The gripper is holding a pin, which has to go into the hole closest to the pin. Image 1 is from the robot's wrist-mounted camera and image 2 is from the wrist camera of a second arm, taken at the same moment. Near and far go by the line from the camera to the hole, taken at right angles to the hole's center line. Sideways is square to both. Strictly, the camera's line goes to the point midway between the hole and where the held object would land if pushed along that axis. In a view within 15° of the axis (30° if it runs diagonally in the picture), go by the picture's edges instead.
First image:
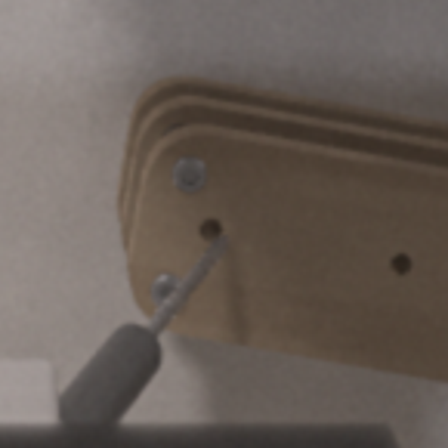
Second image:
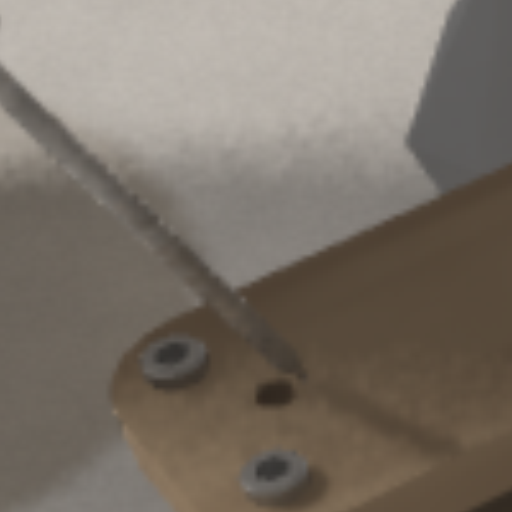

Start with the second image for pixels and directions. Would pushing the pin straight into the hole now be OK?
No. Swing the pin's tail end 19° to the right and 10° away from the viewer, pivoting on its leading end. Shift the pin 2 mm to the left. Then slide it straight in.
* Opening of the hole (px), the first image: (211, 230)
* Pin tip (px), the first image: (228, 235)
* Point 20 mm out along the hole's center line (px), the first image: (229, 285)
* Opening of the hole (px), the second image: (275, 393)
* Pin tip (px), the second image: (306, 379)
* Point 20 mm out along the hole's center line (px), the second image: (191, 160)
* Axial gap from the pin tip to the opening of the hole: 0 mm
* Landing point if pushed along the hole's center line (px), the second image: (306, 381)
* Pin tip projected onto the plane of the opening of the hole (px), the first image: (227, 235)
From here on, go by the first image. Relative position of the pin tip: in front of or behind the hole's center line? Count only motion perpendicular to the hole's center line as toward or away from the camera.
Behind
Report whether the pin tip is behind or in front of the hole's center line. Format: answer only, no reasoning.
Behind
